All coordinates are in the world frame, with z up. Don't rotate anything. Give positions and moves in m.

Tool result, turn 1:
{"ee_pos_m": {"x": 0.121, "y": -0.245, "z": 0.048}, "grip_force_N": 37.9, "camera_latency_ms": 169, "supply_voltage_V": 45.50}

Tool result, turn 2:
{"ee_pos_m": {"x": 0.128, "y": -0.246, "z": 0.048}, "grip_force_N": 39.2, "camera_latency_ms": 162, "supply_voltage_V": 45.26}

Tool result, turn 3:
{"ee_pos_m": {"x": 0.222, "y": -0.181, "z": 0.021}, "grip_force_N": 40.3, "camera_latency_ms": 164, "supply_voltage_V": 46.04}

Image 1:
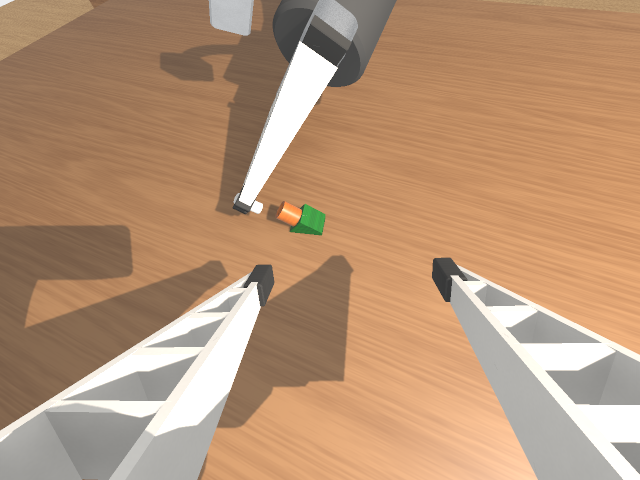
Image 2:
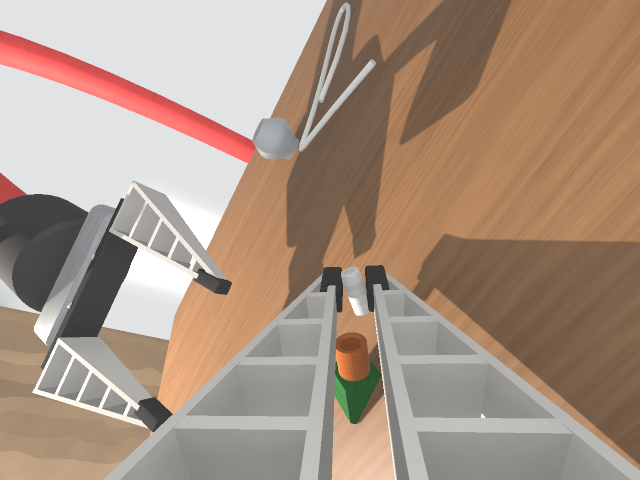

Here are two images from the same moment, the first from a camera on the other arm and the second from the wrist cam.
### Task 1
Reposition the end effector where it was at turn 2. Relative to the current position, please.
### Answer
{"x": -0.094, "y": -0.065, "z": 0.027}
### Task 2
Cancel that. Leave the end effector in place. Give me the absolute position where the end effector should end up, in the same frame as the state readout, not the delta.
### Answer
{"x": 0.222, "y": -0.181, "z": 0.021}
